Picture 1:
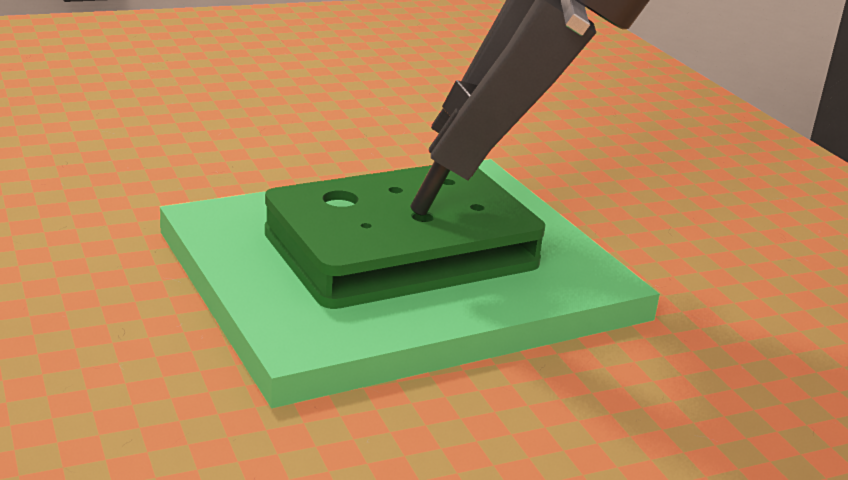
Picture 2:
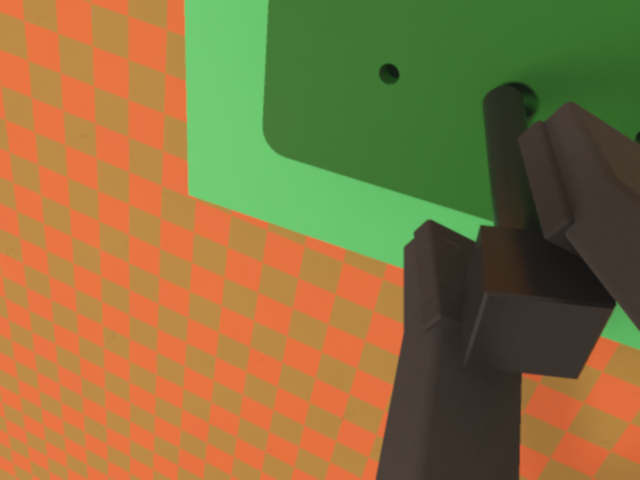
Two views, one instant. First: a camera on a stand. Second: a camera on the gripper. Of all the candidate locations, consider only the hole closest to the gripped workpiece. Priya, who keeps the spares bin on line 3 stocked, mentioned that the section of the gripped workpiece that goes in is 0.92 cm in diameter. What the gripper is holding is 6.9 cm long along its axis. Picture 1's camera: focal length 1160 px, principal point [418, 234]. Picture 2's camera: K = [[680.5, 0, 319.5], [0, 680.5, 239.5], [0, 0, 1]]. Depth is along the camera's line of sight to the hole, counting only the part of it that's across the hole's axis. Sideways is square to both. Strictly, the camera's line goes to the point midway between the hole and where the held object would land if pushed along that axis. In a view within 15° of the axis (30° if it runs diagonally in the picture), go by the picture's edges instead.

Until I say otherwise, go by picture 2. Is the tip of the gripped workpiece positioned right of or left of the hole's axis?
left

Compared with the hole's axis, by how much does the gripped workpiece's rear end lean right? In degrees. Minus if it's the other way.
21

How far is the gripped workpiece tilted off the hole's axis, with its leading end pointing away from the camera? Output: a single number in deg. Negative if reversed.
-5

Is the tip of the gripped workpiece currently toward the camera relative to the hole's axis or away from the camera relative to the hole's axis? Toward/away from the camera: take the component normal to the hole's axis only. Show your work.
Picture 2: leading end at [502, 101], hole at [513, 105]
Picture 1: leading end at [417, 211], hole at [423, 216]
Let g be the gap along the axis, d the offset away from picture 2's camera, and s the offset to the right in picture 2
s ≈ -2.8 mm
In picture 2 it looks 0.2 mm out along the axis: 0.38 g + 0.93 d + 0.02 s = 0.2
In picture 1 it looks 2.4 mm out along the axis: 0.89 g - 0.44 d + 0.11 s = 2.4
Solving: g = 2.6 mm, d = -0.8 mm
Answer: toward
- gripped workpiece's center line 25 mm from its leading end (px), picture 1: [439, 170]
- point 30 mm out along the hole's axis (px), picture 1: [427, 161]
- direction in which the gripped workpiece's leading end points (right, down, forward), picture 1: [-0.43, 0.79, 0.43]
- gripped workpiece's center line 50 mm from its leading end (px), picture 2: [523, 254]
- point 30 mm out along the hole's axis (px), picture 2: [483, 156]
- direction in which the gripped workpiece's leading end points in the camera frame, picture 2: [0.12, -0.70, 0.71]
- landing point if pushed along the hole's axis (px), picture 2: [504, 97]
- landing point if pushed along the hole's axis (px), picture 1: [417, 215]

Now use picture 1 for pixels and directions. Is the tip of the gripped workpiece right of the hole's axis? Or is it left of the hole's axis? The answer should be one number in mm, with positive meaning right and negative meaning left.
-2.9

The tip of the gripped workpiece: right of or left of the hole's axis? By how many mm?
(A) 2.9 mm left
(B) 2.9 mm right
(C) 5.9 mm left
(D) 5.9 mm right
A
